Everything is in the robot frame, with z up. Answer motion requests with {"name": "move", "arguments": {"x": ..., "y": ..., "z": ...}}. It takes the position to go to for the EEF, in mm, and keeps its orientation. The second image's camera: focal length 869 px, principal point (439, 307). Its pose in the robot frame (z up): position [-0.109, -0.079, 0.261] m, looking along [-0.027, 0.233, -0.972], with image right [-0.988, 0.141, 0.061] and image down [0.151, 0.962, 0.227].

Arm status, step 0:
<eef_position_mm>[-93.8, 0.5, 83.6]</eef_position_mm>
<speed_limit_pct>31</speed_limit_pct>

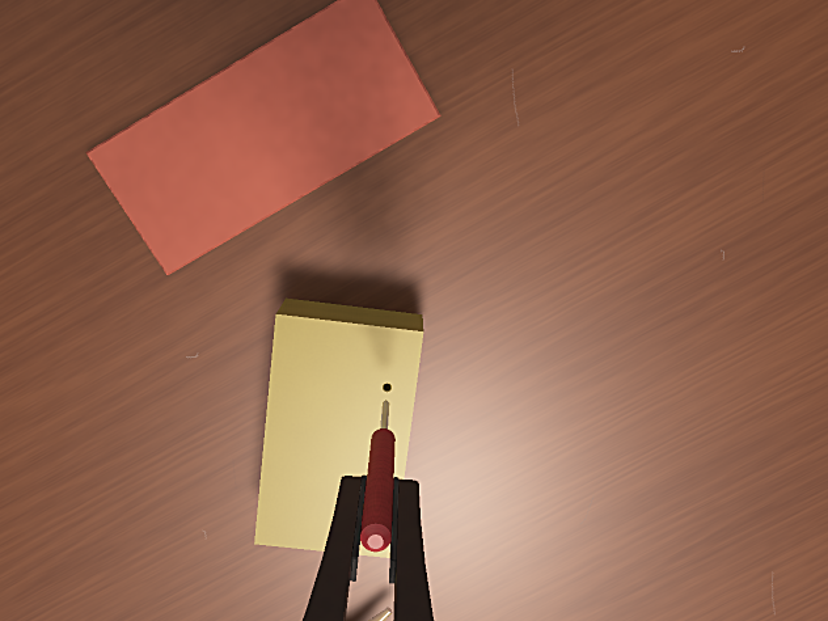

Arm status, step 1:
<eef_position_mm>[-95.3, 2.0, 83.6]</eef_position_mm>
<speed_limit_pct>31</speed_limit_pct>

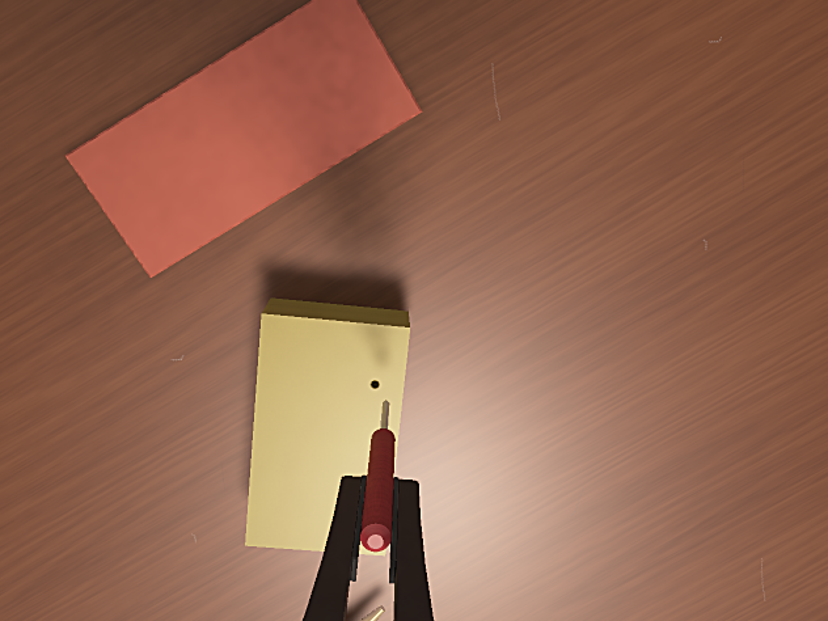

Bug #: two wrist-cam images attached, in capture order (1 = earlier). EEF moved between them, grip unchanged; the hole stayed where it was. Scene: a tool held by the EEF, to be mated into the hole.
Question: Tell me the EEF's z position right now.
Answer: 83.6
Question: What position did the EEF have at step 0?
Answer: [-93.8, 0.5, 83.6]
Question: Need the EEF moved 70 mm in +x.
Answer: {"name": "move", "arguments": {"x": -25.3, "y": 2.0, "z": 83.6}}
